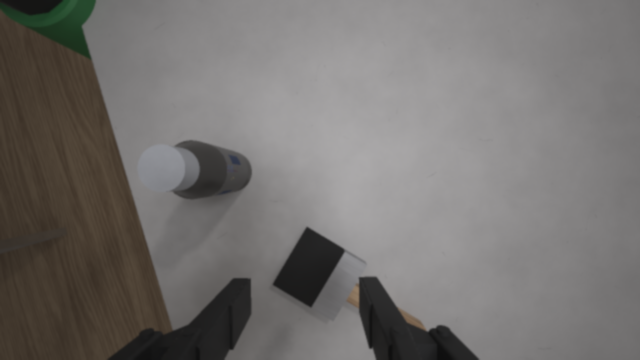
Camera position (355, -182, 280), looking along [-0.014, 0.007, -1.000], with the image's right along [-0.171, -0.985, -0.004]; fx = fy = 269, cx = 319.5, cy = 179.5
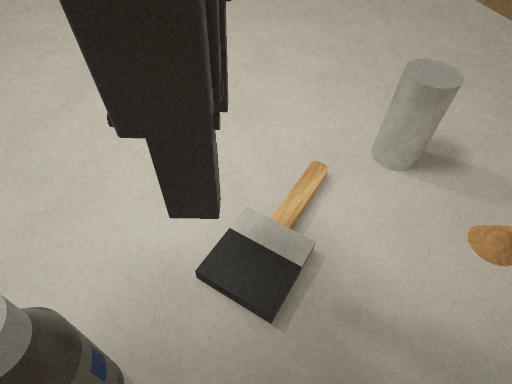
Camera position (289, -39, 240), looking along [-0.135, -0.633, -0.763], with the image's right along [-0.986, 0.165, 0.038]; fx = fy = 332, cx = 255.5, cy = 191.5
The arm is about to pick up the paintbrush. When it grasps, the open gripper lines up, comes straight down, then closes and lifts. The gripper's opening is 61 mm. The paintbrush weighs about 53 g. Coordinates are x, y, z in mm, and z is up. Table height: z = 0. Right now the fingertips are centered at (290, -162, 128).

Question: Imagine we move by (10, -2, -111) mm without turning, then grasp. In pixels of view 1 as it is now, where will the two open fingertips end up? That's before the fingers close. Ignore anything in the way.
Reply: (281, 235) and (343, 234)

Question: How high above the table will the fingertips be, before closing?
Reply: 17 mm

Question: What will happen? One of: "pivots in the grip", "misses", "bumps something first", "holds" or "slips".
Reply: misses

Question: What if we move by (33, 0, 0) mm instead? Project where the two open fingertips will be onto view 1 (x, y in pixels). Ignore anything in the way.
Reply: (241, 239) and (349, 237)

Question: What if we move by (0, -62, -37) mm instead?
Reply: (351, 258) and (438, 257)
